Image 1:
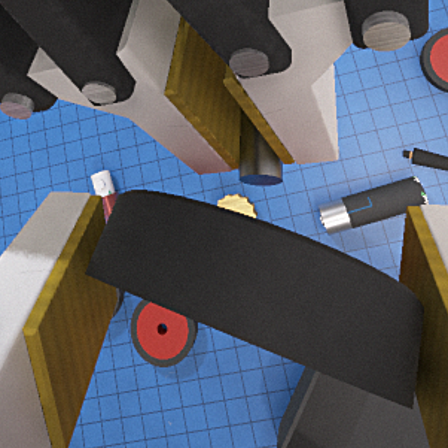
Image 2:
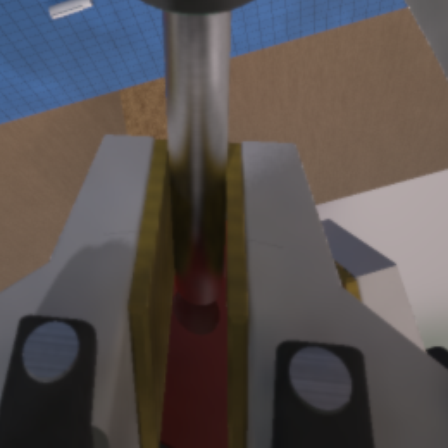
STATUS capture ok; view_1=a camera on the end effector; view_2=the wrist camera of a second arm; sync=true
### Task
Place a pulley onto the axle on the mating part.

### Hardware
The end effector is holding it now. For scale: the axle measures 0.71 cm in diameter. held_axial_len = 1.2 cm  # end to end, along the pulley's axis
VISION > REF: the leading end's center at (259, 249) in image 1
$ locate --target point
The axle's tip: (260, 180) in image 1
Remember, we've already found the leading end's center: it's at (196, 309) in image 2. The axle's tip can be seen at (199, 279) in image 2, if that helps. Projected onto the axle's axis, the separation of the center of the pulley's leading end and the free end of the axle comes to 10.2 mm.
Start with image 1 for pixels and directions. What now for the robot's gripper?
Swing the pulley's back end 16 deg right, pivoting on its leading end. Shift the pulley 0.12 cm toward the camera. Then push it straight on.
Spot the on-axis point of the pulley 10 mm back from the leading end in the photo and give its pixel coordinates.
(240, 320)
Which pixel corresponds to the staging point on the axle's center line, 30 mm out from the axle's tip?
(260, 411)
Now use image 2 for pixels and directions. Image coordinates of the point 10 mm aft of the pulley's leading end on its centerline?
(180, 347)
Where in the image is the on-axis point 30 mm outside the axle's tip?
(200, 379)
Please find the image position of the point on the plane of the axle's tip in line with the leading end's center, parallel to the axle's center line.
(195, 271)
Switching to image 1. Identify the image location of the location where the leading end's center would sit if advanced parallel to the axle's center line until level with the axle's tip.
(260, 182)
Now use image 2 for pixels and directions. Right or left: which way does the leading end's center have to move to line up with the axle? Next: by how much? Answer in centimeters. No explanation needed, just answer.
Right, 0.05 cm
